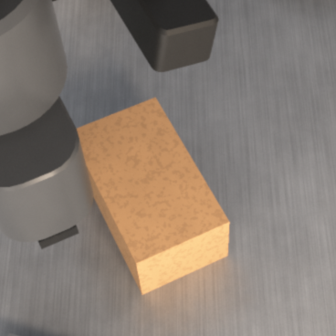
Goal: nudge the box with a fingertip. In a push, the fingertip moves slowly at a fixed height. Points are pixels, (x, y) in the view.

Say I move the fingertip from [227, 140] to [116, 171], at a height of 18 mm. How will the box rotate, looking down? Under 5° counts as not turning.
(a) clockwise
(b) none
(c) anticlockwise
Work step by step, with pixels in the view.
In the view, it goes mostly left.
The center of mass is at [149, 193].
The push's line passes above the center of mass.
Pushing left, above the center of mass, turns it counterclockwise.
Answer: c
